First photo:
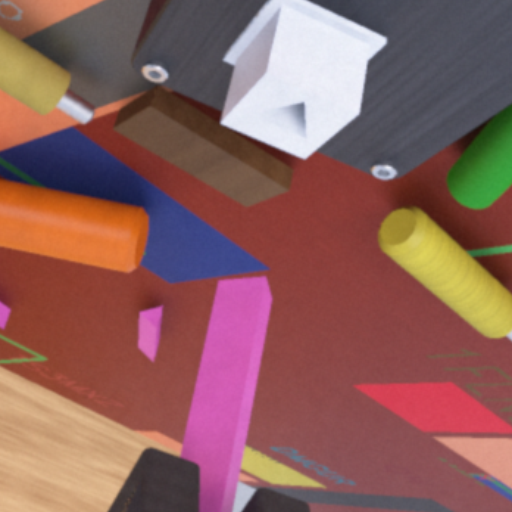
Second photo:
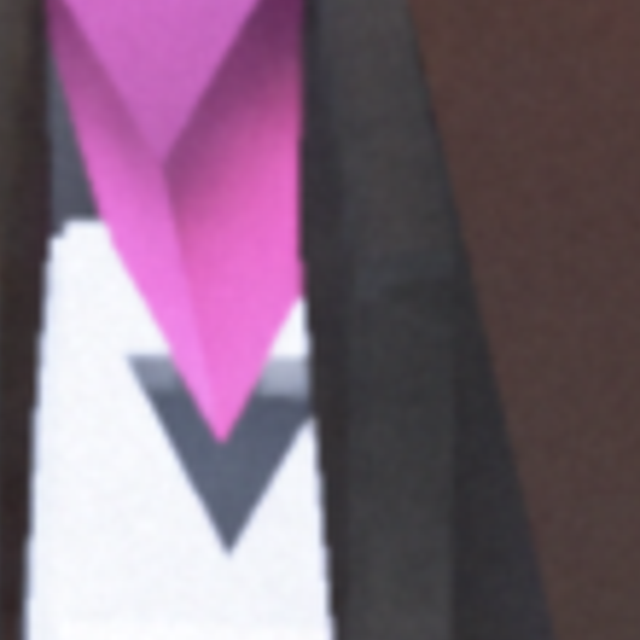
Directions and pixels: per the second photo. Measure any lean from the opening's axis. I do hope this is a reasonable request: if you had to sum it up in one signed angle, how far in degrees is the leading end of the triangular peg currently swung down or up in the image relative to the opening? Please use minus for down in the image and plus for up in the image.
-2°
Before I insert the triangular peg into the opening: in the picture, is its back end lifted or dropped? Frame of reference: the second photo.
Lifted
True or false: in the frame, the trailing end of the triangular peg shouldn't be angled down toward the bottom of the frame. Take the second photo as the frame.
False
